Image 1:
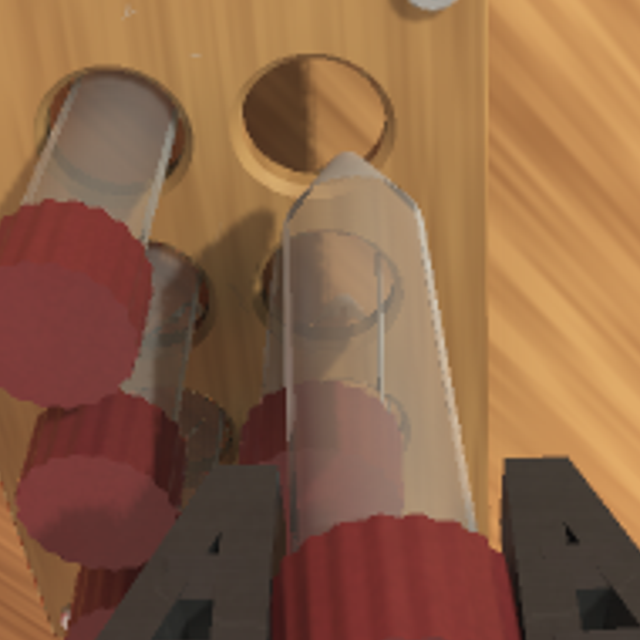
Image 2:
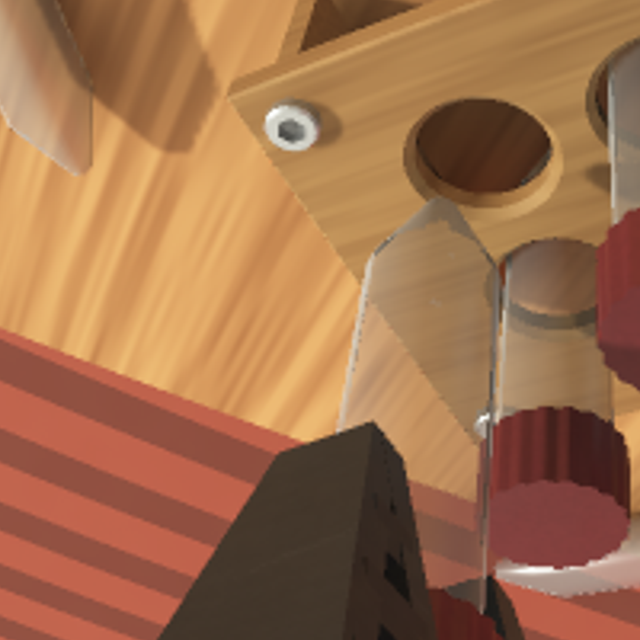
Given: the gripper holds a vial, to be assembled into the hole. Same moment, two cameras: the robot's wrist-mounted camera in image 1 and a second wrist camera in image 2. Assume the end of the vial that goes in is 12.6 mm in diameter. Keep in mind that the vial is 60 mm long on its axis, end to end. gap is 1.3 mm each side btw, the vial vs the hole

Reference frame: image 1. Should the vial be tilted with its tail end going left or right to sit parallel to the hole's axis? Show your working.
Leading end at [347, 165]
50 mm back along its center line: [389, 586]
If it were straight, that would be at [338, 568]
The difference has a component of 52.8 px right
At about 15.53 px/mm, that's 52.8 / 15.53 = 3.4 mm
Its tail end leans asin(3.4 / 50) = 4° that way, so its leading end points left
=> left

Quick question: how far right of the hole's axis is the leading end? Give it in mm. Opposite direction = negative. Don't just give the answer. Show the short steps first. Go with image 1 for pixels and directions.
Leading end at [347, 165], hole at [312, 128]
Gap along the axis ≈ 11.3 mm
Pushed straight in, it lands at [348, 109]
Its miss has a component of 35.2 px right
Scale that way ≈ 9.73 px/mm
Offset = 35.2 / 9.73 = 3.6 mm
=> 3.6

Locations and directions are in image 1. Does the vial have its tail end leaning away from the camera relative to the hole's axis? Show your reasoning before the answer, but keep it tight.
If it were straight, the vial would be seen about 31° from end-on
It's seen about 33° from end-on
Its tail end leans 33 - 31 = 2° away from the camera, so its leading end points towards the camera
=> yes

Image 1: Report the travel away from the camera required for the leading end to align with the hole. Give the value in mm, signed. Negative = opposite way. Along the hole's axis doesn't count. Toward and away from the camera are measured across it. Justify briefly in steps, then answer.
Image 1: leading end at [347, 165], hole at [312, 128]
Image 2: leading end at [441, 209], hole at [482, 161]
Let g be the gap along the axis, d the offset away from image 1's camera, and s the offset to the right in image 1
s ≈ 3.6 mm
In image 1 it looks 3.2 mm out along the axis: 0.49 g + 0.87 d - 0.02 s = 3.2
In image 2 it looks 5.1 mm out along the axis: 0.62 g - 0.29 d - 0.72 s = 5.1
Solving: g = 11.2 mm, d = -2.6 mm
=> 2.6
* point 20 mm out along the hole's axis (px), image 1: [303, 236]
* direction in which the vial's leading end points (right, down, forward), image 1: [-0.13, -0.60, 0.79]
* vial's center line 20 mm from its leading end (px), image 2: [425, 346]
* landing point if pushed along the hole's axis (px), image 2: [449, 140]

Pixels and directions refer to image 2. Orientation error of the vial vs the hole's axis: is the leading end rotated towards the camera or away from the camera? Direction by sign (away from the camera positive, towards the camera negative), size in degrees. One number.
4

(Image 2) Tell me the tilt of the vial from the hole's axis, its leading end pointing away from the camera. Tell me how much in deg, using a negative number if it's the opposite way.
4
